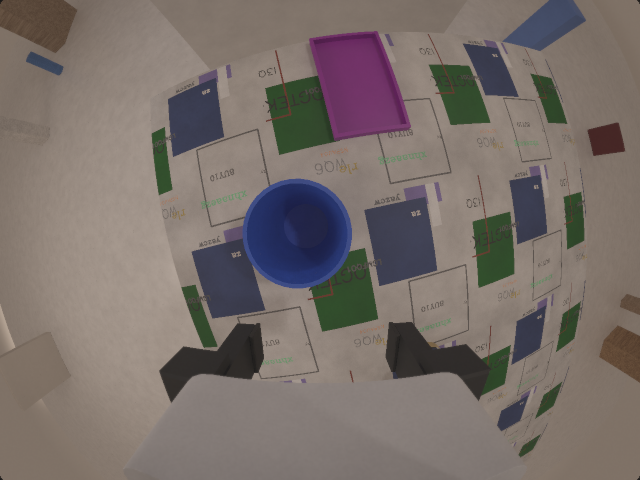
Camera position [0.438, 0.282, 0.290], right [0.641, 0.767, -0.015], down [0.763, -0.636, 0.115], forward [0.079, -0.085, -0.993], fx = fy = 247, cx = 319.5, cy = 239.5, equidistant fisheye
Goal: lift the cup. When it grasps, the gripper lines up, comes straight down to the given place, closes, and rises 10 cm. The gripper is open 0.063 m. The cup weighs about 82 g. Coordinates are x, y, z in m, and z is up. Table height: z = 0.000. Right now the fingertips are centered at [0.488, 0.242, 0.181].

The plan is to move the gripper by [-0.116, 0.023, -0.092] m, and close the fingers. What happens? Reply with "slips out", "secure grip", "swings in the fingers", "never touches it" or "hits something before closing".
never touches it

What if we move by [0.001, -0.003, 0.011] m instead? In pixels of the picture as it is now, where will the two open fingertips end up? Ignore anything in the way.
[254, 357] and [388, 357]

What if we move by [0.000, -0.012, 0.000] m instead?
[247, 352] and [368, 353]

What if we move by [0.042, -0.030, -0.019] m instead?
[281, 391] and [377, 390]

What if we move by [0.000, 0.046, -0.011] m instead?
[332, 281] and [446, 276]
